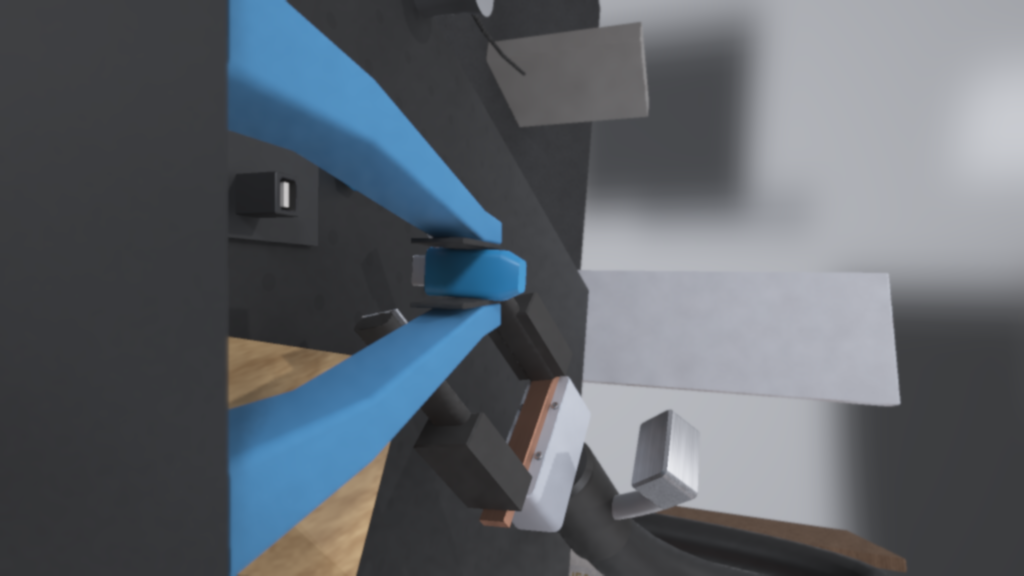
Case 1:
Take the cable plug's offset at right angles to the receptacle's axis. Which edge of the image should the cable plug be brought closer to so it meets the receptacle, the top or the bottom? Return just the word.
top

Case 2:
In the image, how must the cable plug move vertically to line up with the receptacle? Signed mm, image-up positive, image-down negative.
+27.6 mm

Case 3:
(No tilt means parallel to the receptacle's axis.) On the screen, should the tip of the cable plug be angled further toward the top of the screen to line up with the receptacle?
No

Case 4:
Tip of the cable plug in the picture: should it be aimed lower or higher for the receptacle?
lower

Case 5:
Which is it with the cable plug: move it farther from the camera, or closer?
Move it closer to the camera, 11.0 mm.

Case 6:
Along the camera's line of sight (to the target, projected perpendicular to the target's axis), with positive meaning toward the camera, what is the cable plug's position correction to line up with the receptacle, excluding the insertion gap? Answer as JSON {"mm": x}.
{"mm": 11.0}

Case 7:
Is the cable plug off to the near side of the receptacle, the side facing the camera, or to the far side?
far
